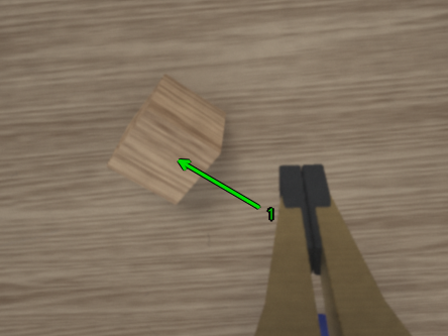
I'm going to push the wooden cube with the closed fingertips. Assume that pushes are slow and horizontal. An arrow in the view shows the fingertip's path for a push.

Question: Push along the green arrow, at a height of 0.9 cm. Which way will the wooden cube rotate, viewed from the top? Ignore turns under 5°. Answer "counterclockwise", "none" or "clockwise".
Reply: clockwise
